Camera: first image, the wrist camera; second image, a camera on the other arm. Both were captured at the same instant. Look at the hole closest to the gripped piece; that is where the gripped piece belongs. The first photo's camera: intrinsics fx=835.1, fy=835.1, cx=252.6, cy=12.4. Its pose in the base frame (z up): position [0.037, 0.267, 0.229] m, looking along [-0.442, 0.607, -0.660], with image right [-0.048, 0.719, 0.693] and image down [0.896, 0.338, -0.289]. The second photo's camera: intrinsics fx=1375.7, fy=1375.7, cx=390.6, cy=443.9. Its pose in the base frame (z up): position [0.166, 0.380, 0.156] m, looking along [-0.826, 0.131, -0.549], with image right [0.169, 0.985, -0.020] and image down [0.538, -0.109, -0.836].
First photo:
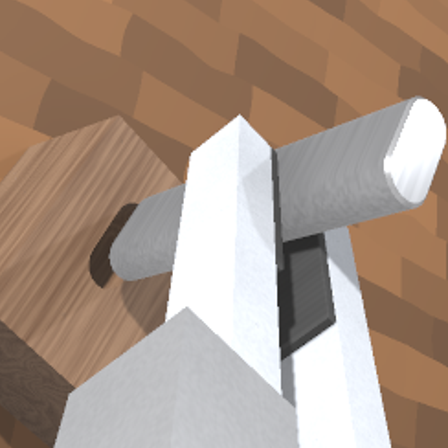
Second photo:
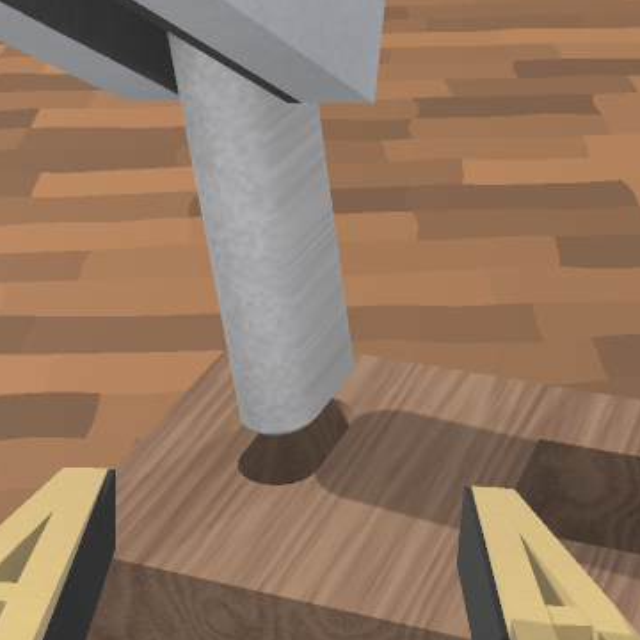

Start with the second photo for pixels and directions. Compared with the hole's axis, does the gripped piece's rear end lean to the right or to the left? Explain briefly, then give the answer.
Leading end at x=299, y=395
30 mm back along its center line: x=267, y=199
If it were straight, that would be at x=286, y=201
The difference has a component of 19.0 px to the left
At about 7.56 px/mm, that's 19.0 / 7.56 = 2.5 mm
Its rear end leans asin(2.5 / 30) = 5° that way, so its leading end points to the right
Final answer: Left
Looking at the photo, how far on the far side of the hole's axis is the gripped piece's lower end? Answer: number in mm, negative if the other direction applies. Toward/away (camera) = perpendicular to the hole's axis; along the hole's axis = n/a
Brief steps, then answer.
The second photo: leading end at x=299, y=395, hole at x=297, y=438
The first photo: leading end at x=140, y=238, hole at x=121, y=245
Let g be the gap along the axis, d the offset away from the second photo's camera, and s the offset to the right in the second photo
s ≈ 0.8 mm
In the second photo it looks 6.2 mm out along the axis: 0.84 g + 0.54 d = 6.2
In the first photo it looks -0.9 mm across the axis (down is positive): -0.93 d + 0.37 s = -0.9
Solving: g = 6.6 mm, d = 1.3 mm
Final answer: 1.3
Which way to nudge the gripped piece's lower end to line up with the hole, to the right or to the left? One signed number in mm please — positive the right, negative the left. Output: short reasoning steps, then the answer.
Leading end at x=299, y=395, hole at x=297, y=438
Gap along the axis ≈ 6.6 mm
Pushed straight in, it lands at x=302, y=433
Its miss has a component of 5.4 px to the right
Scale that way ≈ 6.84 px/mm
Offset = 5.4 / 6.84 = 0.8 mm
Final answer: -0.8
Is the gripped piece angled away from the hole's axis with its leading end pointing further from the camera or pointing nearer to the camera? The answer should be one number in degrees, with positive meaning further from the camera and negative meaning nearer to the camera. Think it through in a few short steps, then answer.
Leading end at x=299, y=395
30 mm back along its center line: x=267, y=199
If it were straight, that would be at x=286, y=201
The difference has a component of 3.7 px further from the camera
At about 3.0 px/mm, that's 3.7 / 3.0 = 1.2 mm
Its rear end leans asin(1.2 / 30) = 2° that way, so its leading end points nearer to the camera
Final answer: -2
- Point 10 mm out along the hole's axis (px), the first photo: x=145, y=240
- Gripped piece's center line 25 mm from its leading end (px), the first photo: x=198, y=219
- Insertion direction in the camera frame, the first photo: [-0.69, 0.29, 0.66]
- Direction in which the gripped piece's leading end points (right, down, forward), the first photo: [-0.63, 0.36, 0.69]
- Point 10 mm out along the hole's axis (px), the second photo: x=293, y=379
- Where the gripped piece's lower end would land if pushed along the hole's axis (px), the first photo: x=125, y=240
